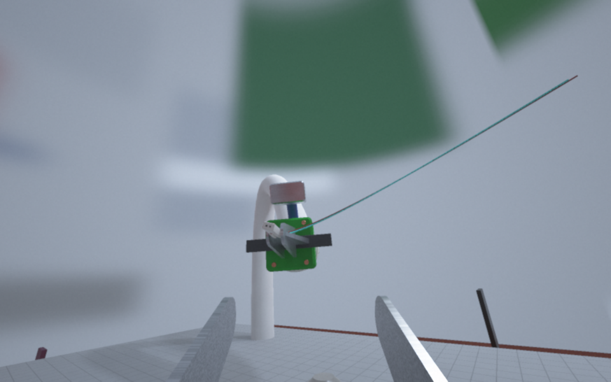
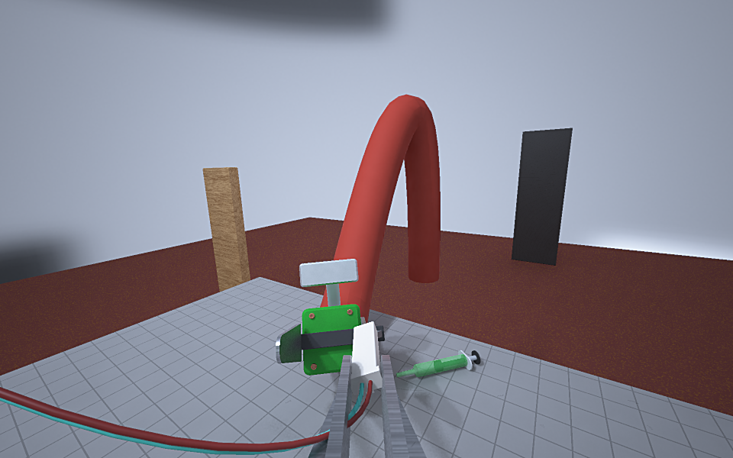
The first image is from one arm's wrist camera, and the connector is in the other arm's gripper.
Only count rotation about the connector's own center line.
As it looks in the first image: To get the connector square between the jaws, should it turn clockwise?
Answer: no
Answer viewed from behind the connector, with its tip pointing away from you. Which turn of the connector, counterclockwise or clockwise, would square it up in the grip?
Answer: clockwise
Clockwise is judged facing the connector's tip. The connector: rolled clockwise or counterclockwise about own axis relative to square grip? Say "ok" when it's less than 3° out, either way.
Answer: clockwise
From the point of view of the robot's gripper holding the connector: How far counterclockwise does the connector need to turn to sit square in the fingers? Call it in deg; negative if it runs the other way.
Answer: -18.4
